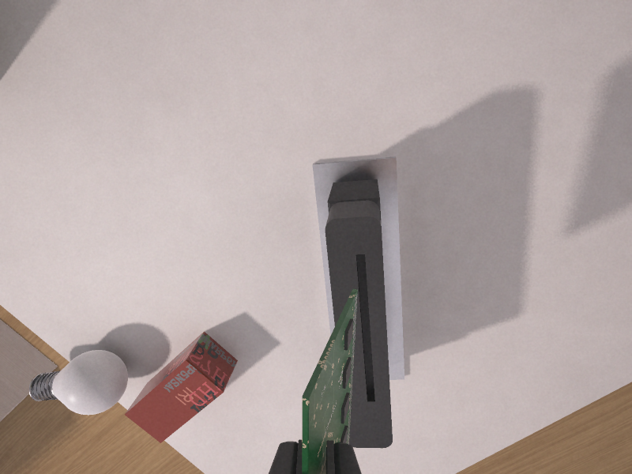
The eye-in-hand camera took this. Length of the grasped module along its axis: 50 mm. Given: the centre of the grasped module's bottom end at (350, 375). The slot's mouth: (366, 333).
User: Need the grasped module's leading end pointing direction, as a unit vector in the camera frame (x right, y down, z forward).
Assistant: [0.29, -0.35, 0.89]

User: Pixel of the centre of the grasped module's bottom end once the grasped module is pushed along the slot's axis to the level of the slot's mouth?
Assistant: (352, 330)

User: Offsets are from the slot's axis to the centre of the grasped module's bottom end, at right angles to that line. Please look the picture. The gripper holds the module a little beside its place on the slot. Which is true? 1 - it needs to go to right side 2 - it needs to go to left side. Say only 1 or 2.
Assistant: 1

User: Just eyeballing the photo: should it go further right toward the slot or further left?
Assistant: It should go further right.

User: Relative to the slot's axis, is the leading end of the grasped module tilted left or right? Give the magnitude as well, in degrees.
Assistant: 11° right

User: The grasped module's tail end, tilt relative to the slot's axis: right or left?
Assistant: Left

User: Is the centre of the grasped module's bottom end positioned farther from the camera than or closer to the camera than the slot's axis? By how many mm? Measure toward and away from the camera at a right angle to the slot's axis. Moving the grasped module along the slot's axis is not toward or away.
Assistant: 0.9 mm closer

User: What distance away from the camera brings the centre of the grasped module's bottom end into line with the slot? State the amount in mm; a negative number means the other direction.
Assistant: +0.9

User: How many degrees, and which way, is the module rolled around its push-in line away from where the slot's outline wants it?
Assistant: 7° clockwise.

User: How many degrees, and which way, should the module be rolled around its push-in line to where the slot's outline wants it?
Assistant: 7° counterclockwise.
